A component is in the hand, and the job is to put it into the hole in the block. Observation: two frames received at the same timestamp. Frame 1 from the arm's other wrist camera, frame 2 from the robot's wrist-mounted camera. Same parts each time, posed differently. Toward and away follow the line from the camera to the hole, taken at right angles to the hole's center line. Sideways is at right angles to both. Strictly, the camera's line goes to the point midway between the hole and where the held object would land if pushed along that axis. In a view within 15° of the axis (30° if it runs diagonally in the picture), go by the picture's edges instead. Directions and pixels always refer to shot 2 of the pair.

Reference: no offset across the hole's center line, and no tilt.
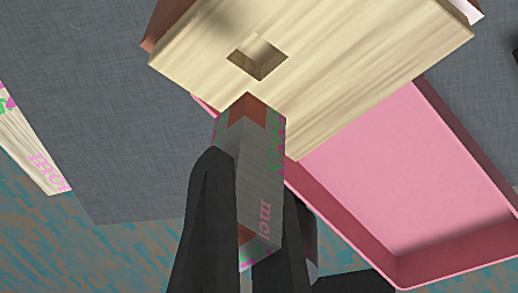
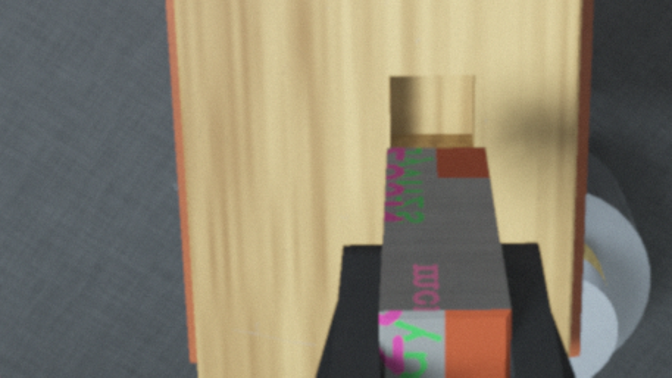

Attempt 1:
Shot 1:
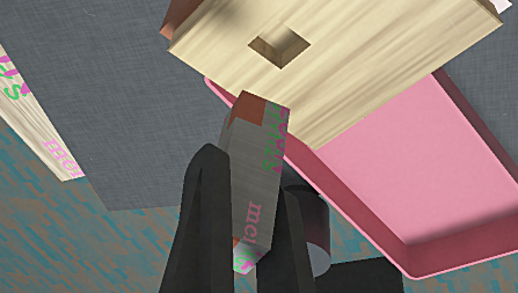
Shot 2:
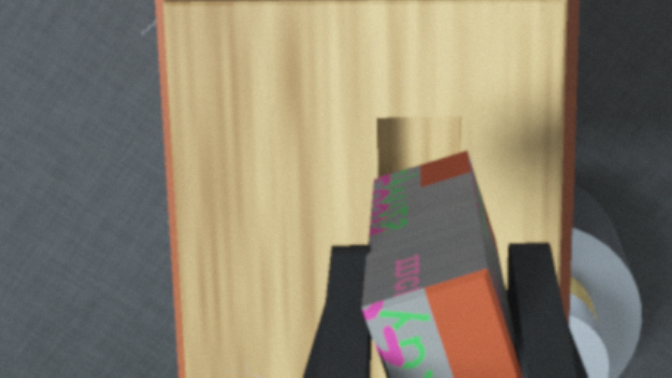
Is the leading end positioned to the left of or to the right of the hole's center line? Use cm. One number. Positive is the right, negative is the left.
0.21

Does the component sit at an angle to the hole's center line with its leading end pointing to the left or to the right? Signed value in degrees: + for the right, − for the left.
-0.2

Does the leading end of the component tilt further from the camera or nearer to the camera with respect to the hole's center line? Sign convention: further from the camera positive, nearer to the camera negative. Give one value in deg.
5.8

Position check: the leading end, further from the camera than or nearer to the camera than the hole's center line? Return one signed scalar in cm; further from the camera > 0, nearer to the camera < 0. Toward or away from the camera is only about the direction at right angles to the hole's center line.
-0.44
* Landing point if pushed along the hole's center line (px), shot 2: [431, 130]

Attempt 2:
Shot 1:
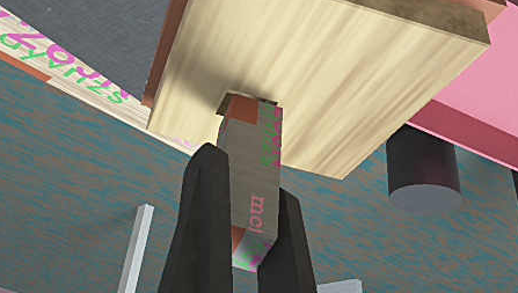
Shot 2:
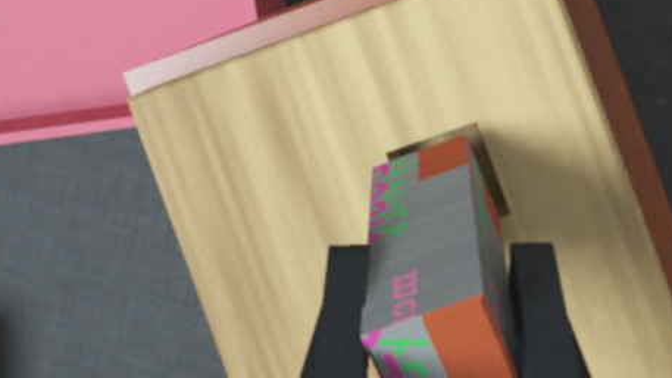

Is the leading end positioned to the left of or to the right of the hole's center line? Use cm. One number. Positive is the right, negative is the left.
-0.11

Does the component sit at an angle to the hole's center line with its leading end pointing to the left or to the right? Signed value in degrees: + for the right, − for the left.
-12.1

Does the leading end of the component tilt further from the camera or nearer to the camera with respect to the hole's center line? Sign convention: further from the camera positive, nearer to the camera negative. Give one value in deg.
-8.7

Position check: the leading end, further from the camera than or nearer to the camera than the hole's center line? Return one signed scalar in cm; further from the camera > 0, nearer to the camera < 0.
0.10
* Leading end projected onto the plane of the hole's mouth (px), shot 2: [437, 186]
